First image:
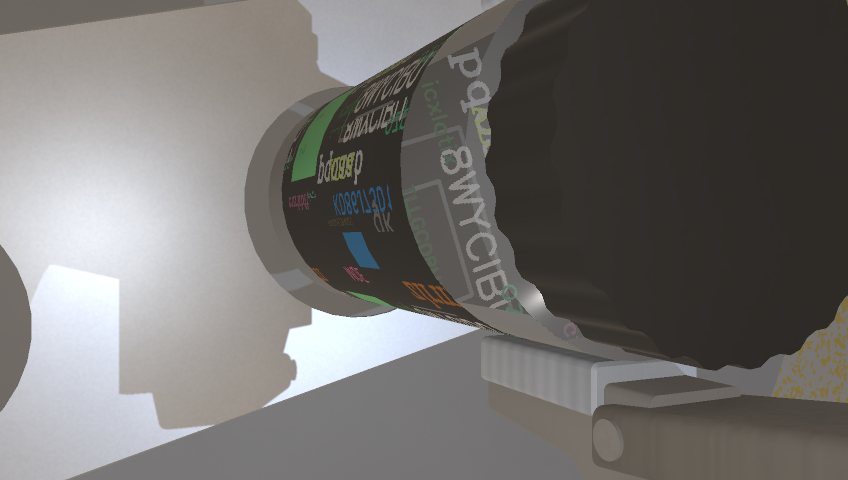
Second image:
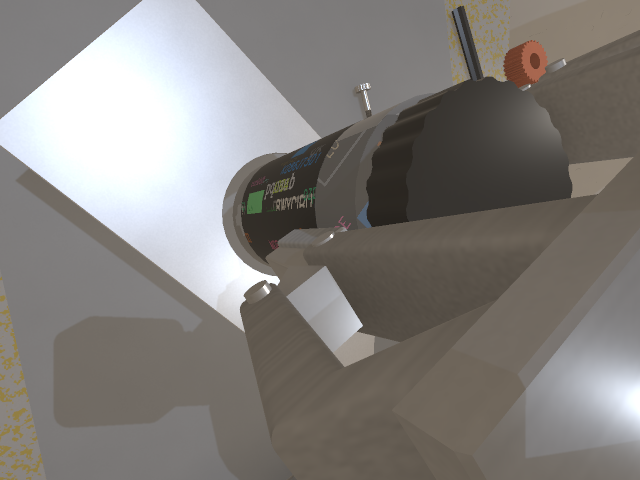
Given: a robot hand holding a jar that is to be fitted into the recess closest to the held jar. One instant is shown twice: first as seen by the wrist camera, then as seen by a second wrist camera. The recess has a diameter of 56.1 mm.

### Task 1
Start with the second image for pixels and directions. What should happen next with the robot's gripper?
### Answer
It's lined up and straight, so push it straight in.
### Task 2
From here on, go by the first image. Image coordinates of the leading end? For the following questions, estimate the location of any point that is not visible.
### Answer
[366, 197]
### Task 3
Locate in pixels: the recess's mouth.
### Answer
[360, 201]
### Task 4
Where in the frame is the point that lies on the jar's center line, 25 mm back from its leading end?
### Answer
[406, 192]
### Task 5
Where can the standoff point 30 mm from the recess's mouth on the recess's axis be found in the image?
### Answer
[409, 195]
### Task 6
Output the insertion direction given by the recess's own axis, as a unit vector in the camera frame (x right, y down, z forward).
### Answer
[-0.41, 0.00, 0.91]
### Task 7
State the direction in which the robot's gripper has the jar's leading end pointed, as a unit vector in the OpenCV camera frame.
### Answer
[-0.40, 0.00, 0.91]
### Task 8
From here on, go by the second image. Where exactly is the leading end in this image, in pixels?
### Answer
[284, 215]
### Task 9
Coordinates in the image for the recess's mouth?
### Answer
[284, 214]
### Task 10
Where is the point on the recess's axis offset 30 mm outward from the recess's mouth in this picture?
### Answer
[312, 212]
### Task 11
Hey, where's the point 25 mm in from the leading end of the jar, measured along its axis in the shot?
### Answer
[308, 213]
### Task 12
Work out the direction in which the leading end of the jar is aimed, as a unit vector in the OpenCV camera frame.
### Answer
[-0.45, -0.03, 0.90]
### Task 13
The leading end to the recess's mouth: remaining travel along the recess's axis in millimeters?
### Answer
2.9 mm
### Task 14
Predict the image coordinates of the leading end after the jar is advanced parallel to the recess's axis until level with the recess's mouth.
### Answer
[282, 215]
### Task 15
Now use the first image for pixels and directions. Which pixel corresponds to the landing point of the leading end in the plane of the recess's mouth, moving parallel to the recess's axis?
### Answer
[362, 198]
